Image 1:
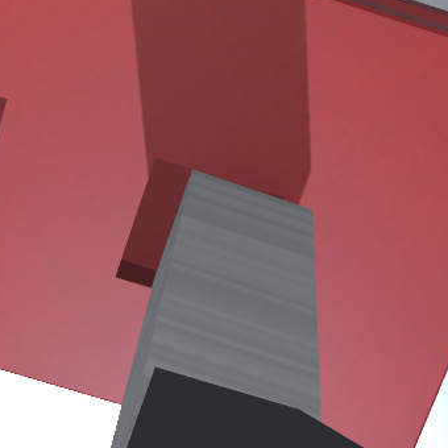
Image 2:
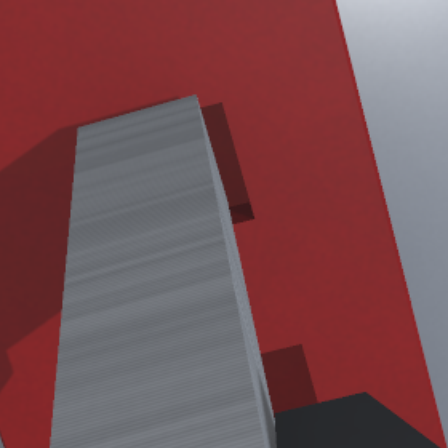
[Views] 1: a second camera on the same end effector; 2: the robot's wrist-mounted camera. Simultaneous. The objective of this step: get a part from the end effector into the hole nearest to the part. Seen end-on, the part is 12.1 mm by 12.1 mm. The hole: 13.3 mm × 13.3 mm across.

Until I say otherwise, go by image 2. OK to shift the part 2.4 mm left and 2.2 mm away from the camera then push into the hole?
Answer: No. That move goes the wrong way. Swing the part's tail end 5° left and 3° toward the camera, pivoting on its tip. Move the part 2.4 mm right and 2.2 mm away from the camera. Then push it straight in.
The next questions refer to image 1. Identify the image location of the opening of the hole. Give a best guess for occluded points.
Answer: (198, 237)
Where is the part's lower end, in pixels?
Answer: (232, 242)
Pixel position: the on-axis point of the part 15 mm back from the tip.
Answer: (223, 319)
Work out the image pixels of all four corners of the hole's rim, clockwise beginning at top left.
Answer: (155, 157), (283, 197), (240, 315), (115, 277)
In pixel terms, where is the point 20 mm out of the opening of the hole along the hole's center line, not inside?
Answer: (201, 334)
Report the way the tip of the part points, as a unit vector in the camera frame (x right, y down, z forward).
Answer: [0.09, -0.27, 0.96]
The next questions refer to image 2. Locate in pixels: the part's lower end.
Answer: (153, 163)
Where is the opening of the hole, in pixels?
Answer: (176, 177)
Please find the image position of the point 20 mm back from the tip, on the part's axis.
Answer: (161, 267)
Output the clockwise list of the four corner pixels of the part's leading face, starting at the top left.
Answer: (78, 126), (195, 93), (226, 199), (113, 231)
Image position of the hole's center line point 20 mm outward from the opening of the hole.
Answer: (169, 269)
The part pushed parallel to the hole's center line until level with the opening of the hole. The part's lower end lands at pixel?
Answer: (155, 154)
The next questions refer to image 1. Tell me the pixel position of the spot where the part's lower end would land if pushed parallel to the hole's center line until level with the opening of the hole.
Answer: (231, 233)
